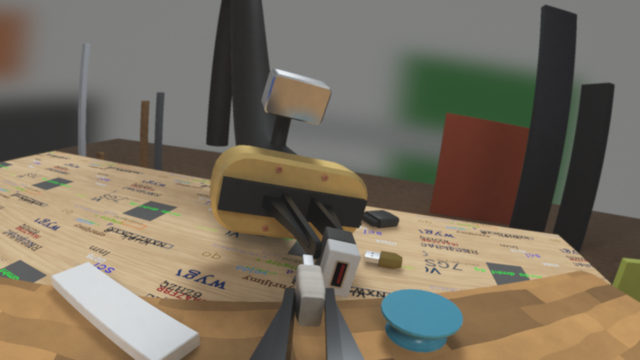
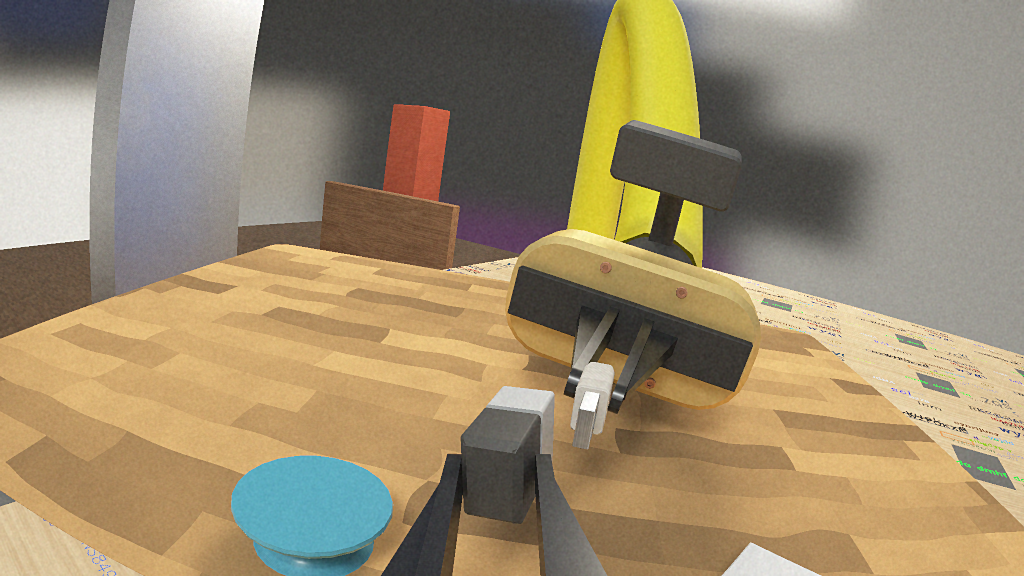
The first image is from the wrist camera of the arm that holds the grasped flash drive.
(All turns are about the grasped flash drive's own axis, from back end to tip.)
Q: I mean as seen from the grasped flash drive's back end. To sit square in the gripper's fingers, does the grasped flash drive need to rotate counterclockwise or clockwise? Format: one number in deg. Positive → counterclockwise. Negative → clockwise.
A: 8

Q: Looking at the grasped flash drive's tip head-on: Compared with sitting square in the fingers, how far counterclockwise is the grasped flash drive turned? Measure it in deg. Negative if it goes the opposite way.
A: 8

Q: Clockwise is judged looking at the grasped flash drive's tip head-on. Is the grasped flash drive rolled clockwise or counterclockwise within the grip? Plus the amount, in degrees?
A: Counterclockwise, 8°

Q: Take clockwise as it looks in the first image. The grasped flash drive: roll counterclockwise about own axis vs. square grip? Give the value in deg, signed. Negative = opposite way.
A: -8
